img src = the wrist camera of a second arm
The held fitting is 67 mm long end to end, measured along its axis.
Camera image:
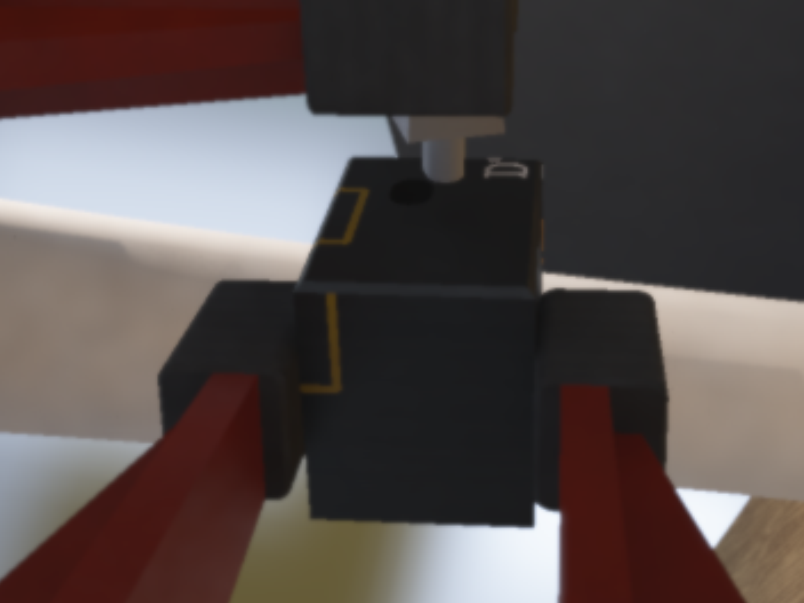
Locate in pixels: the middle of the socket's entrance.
(411,191)

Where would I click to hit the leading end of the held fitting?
(443,172)

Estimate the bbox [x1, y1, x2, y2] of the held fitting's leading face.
[423, 162, 463, 182]

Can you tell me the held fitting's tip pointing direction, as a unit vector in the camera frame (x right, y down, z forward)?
[-0.01, 0.95, 0.31]

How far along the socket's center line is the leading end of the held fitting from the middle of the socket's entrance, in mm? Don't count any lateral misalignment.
2.5 mm

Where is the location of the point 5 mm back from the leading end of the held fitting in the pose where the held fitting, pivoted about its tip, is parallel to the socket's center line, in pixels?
(442,124)

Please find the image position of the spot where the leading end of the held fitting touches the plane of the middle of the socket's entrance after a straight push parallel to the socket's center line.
(443,195)

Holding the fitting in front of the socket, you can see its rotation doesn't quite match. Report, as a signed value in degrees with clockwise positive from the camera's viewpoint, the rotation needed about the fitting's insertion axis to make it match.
+20 degrees

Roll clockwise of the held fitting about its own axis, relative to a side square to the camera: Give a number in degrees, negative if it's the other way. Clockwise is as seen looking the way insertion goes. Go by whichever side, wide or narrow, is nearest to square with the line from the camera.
-15
